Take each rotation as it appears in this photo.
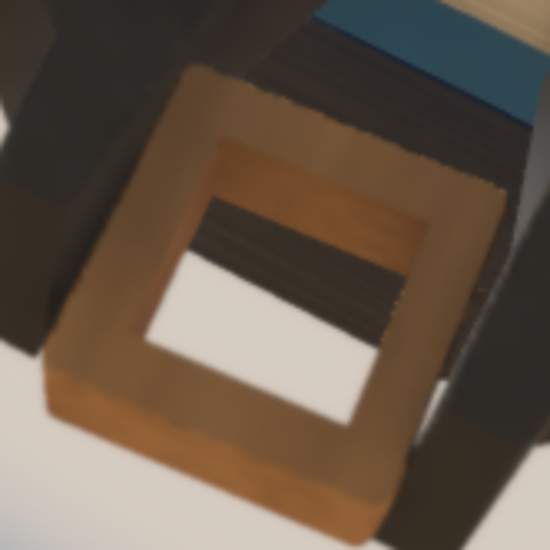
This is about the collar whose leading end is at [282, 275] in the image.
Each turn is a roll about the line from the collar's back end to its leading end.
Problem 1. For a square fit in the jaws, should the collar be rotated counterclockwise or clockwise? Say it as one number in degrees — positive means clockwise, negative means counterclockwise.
5
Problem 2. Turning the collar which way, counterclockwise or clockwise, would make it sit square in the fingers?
clockwise
